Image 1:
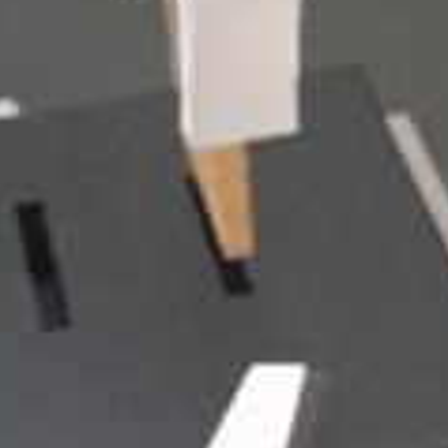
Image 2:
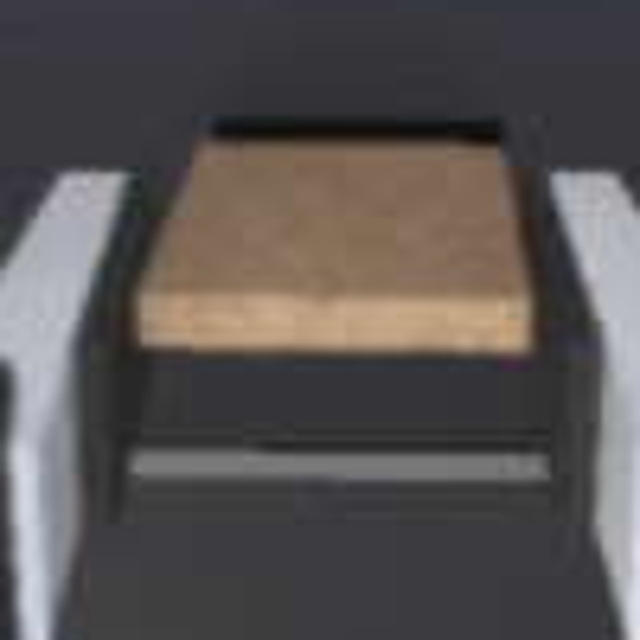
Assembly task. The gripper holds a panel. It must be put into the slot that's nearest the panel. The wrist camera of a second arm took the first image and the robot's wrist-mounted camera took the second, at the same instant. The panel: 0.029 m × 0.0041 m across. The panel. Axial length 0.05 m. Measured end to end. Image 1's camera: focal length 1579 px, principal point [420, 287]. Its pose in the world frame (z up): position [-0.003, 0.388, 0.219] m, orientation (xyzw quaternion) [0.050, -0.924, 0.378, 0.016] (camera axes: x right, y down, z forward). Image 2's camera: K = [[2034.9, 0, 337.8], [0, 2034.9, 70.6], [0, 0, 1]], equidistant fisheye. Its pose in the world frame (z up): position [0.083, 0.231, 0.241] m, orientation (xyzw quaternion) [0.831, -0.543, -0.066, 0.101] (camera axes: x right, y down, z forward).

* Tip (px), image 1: [215, 191]
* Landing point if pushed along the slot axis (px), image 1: [217, 235]
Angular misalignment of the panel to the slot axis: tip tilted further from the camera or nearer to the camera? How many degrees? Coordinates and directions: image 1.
2 degrees further
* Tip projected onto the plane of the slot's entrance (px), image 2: [350, 137]
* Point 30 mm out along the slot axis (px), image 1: [213, 85]
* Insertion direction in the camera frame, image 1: [-0.07, 0.70, 0.71]
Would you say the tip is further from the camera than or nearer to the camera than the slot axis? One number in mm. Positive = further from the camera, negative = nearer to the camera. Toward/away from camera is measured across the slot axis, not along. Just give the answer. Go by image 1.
-0.9
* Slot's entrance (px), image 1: [218, 231]
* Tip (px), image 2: [351, 164]
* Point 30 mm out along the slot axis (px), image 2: [362, 235]
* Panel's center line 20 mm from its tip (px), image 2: [345, 218]
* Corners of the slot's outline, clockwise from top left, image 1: [184, 175], [211, 170], [255, 292], [226, 297]
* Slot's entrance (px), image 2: [358, 141]
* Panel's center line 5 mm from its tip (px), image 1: [213, 168]
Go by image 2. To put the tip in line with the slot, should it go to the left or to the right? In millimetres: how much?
0.8 mm right
